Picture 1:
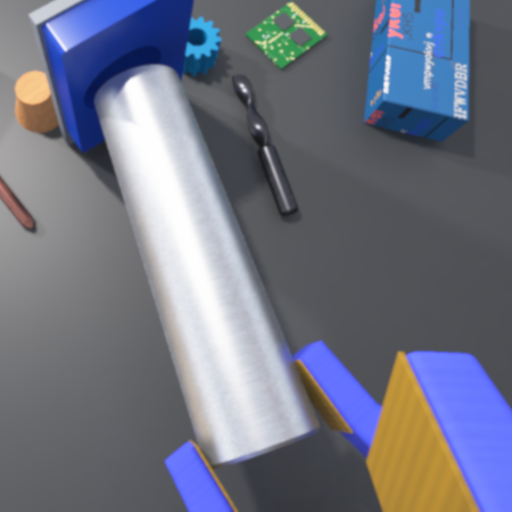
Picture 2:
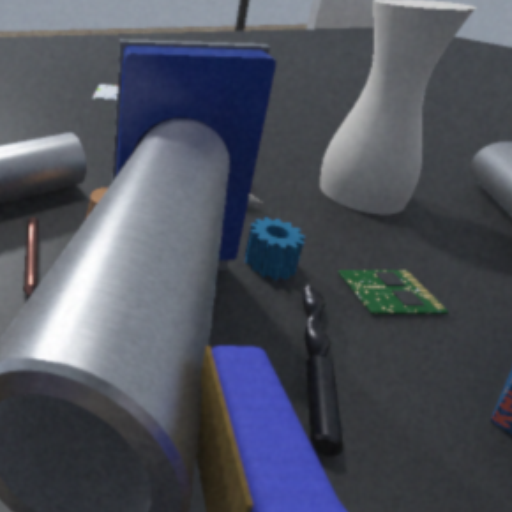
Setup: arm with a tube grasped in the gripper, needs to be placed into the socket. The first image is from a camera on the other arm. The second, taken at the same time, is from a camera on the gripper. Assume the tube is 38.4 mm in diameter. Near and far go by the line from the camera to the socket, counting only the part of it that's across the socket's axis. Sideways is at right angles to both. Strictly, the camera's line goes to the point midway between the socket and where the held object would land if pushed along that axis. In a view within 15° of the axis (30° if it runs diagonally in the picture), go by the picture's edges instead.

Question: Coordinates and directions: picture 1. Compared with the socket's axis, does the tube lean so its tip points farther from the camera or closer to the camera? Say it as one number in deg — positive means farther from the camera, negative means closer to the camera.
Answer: 10
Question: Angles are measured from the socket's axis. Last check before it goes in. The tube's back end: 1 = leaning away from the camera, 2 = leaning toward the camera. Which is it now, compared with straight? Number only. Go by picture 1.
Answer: 2
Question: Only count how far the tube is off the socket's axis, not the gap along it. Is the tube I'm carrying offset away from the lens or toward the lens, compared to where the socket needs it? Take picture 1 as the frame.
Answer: It's offset toward the lens.
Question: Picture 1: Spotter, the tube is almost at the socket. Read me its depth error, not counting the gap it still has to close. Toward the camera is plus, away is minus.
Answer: +4.2 mm
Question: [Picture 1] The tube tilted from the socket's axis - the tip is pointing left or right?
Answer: Right
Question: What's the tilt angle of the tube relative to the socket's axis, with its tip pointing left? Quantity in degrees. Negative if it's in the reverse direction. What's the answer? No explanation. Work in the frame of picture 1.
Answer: -15
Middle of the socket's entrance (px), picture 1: (123, 78)
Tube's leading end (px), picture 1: (137, 91)
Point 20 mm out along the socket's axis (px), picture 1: (148, 112)
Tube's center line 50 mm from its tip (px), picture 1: (174, 195)
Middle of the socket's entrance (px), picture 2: (177, 159)
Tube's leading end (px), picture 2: (182, 161)
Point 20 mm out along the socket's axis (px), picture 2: (184, 181)
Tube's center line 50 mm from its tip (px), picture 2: (162, 212)
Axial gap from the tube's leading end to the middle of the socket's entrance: 10.7 mm
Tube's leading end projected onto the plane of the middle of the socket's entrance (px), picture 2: (178, 151)
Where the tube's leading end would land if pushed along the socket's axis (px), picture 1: (123, 73)
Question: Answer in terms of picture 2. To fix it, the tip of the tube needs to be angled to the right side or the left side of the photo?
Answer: It needs to be angled to the left side.
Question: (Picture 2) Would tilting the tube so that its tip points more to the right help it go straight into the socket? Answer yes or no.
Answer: no
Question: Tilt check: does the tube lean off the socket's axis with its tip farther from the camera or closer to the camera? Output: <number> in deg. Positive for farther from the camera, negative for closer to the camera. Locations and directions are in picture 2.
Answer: 12
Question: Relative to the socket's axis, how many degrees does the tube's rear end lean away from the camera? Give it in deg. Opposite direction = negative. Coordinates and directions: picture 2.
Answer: -12
